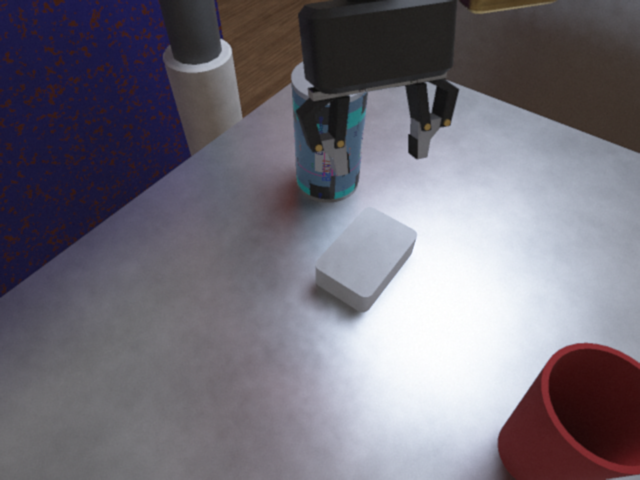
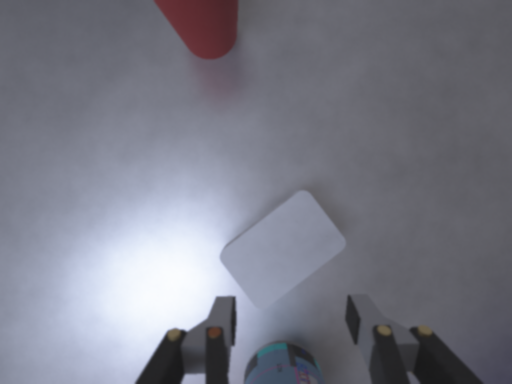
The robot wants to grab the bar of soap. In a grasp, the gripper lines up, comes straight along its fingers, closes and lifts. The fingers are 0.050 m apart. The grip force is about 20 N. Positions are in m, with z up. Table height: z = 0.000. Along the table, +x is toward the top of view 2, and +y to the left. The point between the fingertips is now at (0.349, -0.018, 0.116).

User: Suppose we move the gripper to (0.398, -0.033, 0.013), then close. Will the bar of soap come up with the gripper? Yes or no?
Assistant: No

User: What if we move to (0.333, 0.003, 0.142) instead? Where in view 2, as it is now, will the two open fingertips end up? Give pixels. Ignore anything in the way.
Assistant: (175, 377) and (309, 375)

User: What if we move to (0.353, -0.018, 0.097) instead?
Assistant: (239, 286) and (334, 285)

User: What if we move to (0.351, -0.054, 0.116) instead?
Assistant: (316, 305) and (426, 304)

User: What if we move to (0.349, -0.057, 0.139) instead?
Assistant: (336, 331) and (467, 329)

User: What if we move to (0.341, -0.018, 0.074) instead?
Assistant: (241, 294) and (324, 293)

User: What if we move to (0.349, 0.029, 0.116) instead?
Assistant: (134, 308) and (243, 306)

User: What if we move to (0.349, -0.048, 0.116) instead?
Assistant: (302, 308) and (411, 307)

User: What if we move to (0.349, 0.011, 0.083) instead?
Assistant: (189, 285) and (277, 284)
